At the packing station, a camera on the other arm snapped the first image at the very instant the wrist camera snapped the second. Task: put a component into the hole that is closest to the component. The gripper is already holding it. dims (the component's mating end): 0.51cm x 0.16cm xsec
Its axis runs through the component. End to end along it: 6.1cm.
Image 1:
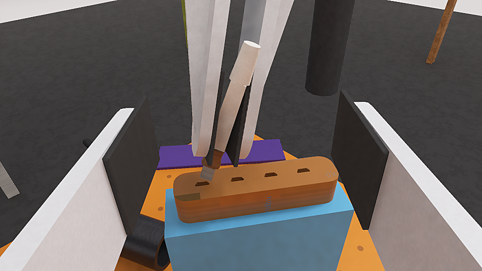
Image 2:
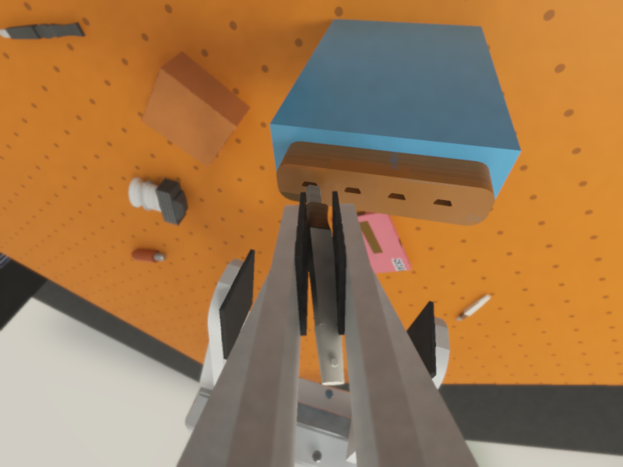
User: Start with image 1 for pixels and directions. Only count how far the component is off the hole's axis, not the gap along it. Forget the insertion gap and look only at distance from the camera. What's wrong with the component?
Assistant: Too far from the camera.

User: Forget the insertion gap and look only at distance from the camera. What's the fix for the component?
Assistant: Move it toward the camera.

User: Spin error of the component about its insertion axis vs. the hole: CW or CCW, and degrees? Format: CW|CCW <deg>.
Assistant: CW 20

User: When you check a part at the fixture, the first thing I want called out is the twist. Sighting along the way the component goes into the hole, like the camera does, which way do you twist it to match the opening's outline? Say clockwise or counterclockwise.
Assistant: counterclockwise

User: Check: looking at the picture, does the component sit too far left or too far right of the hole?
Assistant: Too far right

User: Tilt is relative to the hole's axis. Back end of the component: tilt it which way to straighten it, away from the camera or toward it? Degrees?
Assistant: Away from the camera, 6°

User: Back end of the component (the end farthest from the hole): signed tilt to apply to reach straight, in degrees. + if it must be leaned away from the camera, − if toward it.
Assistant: 6°

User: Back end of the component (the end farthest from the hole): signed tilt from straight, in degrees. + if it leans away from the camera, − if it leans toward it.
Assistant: -6°

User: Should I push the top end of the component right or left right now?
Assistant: Left

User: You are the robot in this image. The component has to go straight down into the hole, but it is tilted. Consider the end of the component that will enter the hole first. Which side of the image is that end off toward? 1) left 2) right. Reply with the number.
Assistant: 1

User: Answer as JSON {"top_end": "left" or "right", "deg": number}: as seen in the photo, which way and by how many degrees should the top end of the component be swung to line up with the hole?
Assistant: {"top_end": "left", "deg": 17}
